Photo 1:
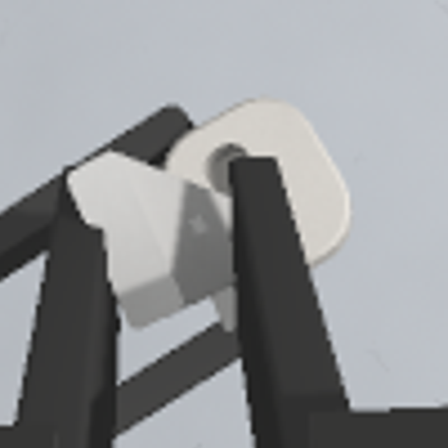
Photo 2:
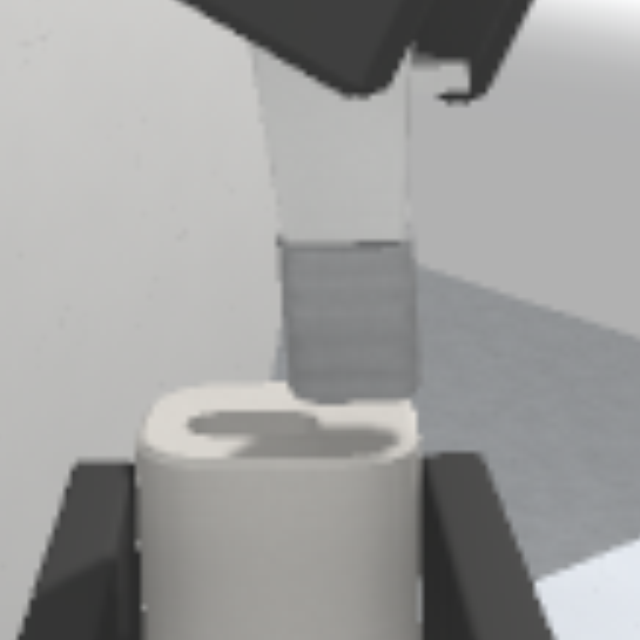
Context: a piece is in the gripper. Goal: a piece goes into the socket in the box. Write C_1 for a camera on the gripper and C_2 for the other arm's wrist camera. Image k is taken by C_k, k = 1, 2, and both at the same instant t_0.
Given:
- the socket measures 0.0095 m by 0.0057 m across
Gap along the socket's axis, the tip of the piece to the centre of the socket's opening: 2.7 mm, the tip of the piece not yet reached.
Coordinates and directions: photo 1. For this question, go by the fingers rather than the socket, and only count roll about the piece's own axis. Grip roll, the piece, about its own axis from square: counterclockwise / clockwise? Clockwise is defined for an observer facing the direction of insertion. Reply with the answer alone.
Counterclockwise
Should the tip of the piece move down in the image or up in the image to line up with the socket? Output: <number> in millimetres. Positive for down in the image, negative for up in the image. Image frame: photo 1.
-6
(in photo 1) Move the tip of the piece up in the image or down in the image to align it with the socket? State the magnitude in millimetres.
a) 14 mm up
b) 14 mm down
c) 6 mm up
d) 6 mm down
c
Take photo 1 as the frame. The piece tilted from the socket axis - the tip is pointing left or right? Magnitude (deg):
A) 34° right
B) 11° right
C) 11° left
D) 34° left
B
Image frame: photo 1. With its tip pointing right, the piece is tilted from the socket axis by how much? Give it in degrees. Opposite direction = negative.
+11
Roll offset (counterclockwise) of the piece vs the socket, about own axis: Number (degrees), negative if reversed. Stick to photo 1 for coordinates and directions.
-4
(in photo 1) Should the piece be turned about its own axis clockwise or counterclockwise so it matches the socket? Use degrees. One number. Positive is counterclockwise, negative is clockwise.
+4
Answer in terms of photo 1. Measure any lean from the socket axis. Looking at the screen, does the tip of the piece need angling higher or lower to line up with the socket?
Lower
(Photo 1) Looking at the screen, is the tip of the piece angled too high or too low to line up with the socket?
Too high
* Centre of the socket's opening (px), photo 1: (237, 183)
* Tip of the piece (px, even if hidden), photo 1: (267, 239)
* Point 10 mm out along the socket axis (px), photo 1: (228, 174)
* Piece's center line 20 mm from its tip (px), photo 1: (214, 238)
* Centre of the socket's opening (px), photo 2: (252, 423)
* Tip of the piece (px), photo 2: (355, 386)
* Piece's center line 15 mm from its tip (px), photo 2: (342, 188)
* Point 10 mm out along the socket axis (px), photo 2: (248, 287)
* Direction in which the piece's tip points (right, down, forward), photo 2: [0.10, 0.92, 0.37]
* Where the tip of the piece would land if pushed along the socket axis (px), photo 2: (356, 422)
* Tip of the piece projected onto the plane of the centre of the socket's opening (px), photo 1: (269, 240)
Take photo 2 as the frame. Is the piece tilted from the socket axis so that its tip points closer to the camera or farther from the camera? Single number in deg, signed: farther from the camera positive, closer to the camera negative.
+11
